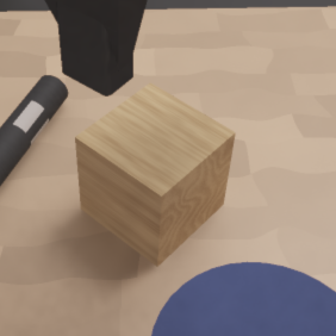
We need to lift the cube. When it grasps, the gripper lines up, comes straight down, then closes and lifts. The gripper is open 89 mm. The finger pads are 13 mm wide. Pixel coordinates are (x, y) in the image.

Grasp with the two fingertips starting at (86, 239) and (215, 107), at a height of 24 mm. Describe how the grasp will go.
It's held firmly, and lifts cleanly.
